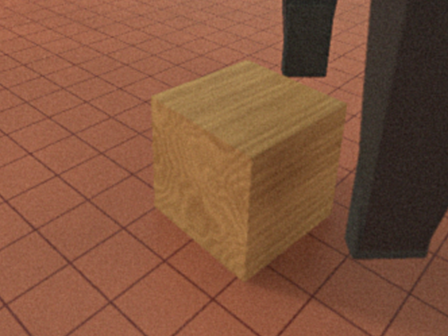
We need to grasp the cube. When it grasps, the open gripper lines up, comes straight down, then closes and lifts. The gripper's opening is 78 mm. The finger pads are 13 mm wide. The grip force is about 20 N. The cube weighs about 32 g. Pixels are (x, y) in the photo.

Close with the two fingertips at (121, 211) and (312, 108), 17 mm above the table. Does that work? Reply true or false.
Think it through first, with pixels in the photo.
Way in: clear.
The fingers overlap it by 21 mm from their tips.
Width at the pads: 37 mm
Once gripped, the pads press on it head-on.
Weight: about 32 g
Center of mass: (245, 157), 7 mm horizontally from the middle of where it's gripped
The pads can hold that.
Answer: true
